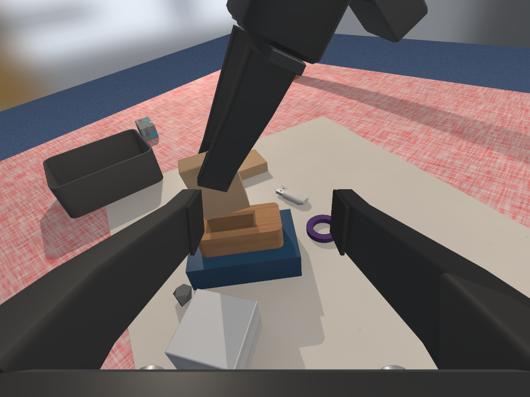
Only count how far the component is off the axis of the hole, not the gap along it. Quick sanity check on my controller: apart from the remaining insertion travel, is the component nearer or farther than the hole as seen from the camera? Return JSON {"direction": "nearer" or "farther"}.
{"direction": "farther"}

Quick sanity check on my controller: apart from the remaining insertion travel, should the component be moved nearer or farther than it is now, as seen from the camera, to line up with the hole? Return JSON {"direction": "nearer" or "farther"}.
{"direction": "nearer"}

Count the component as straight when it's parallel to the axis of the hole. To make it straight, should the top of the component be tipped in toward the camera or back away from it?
It should be tipped 7 degrees back away from the camera.

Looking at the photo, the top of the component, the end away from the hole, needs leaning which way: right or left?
right

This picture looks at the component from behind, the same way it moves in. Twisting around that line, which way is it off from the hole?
Counterclockwise.

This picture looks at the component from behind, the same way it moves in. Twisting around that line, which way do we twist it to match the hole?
Clockwise.
